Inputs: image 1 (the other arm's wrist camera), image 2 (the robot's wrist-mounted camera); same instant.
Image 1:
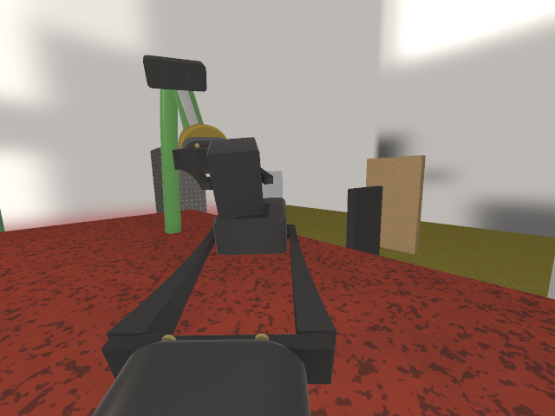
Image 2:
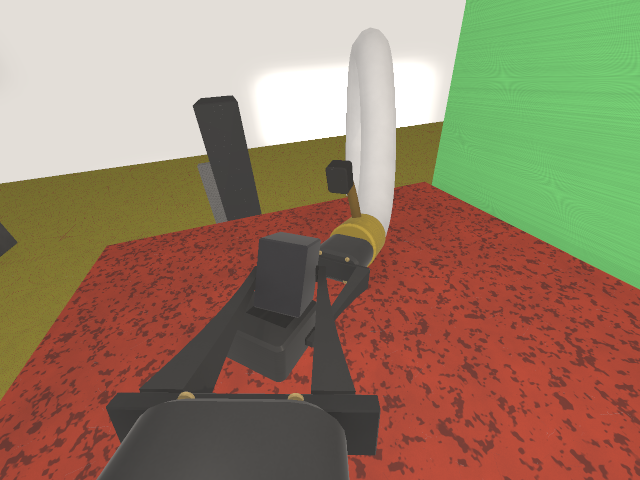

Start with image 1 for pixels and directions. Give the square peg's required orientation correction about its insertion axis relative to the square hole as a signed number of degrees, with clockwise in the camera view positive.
11°
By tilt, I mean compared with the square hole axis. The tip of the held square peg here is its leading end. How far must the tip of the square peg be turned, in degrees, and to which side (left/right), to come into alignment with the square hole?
2 degrees, left
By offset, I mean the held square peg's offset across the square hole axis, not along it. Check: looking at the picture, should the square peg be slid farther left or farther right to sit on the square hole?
Farther right
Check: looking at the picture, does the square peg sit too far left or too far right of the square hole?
Too far left
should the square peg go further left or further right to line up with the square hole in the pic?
further right
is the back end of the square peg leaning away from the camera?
no
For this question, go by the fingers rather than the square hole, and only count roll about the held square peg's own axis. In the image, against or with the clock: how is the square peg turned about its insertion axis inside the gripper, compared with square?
with the clock
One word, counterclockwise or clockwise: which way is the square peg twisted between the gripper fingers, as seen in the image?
clockwise
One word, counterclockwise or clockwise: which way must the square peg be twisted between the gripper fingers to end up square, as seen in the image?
counterclockwise
